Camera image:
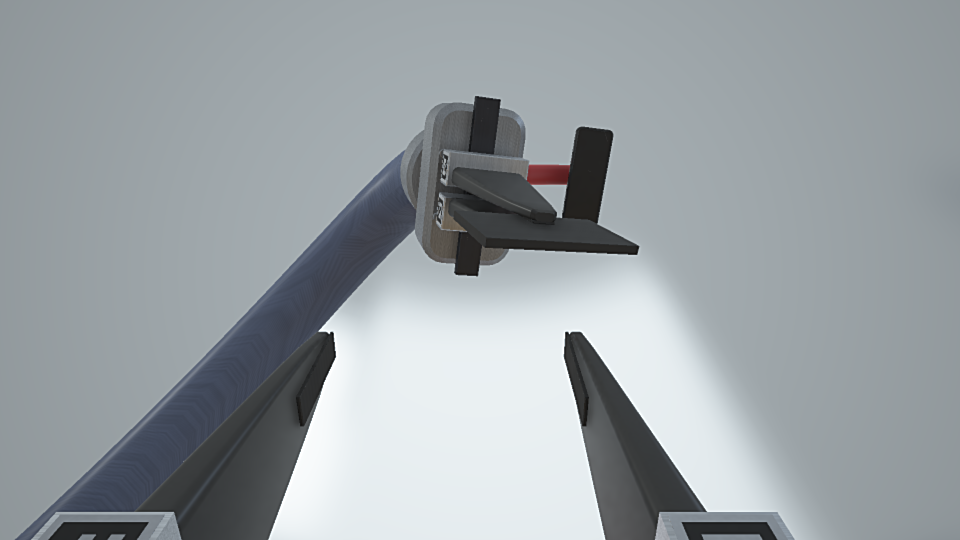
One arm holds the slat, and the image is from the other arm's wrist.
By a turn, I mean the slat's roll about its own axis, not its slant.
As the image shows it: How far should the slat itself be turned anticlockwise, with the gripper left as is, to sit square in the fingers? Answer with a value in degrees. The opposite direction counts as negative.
0
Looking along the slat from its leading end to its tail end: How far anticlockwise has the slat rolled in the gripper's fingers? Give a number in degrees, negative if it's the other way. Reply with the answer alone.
0
